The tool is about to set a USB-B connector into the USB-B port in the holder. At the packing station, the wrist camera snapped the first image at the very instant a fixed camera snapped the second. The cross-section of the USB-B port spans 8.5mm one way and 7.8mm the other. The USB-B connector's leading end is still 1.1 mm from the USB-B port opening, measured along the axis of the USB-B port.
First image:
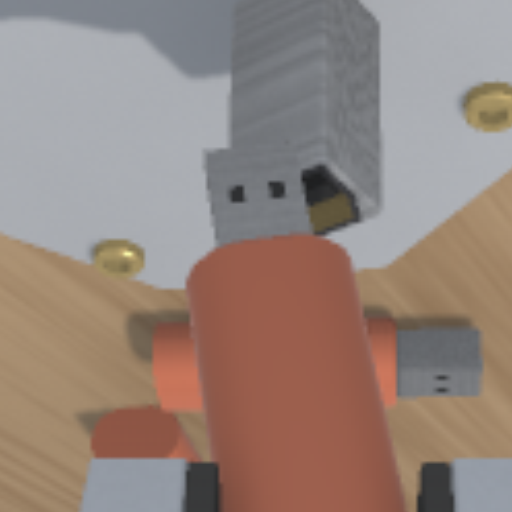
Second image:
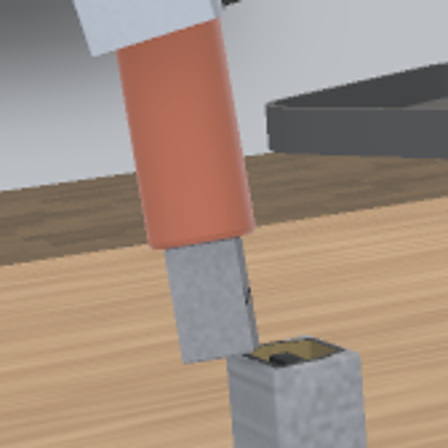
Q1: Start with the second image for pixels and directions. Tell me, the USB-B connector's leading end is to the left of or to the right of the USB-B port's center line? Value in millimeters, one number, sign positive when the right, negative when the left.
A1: -7.3

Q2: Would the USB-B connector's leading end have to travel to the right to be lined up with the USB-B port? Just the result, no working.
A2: yes

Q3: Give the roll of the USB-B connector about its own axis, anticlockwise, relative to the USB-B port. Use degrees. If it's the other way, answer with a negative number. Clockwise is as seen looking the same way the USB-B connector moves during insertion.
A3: -34.0

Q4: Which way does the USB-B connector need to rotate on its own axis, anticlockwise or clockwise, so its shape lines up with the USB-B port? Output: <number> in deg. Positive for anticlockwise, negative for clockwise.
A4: 34.0

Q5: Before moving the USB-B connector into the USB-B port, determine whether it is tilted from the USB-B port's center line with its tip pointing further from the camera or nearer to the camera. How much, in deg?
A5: 10.1° nearer

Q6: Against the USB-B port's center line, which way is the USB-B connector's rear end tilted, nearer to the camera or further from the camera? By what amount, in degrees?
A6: 10.1° further

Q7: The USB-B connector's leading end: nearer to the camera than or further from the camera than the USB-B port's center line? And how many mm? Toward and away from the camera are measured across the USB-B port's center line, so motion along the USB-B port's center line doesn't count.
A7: 4.1 mm nearer
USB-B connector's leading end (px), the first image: (250, 173)
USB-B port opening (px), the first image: (305, 207)
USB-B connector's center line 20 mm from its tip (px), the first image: (282, 350)
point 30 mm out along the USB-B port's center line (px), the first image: (302, 495)
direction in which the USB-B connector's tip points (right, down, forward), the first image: [-0.18, -0.85, 0.50]
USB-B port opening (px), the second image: (291, 351)
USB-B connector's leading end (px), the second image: (223, 355)
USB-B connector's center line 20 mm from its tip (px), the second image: (190, 166)
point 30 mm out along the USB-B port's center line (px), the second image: (269, 70)
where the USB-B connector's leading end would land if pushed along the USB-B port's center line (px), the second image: (223, 366)
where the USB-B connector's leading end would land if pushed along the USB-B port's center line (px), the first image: (250, 162)

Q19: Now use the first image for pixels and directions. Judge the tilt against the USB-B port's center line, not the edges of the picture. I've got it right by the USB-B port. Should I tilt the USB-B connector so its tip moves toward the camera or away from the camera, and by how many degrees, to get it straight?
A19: Tip toward the camera, 6.6°

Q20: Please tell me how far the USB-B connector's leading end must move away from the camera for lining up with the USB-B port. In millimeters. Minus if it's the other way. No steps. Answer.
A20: 6.6
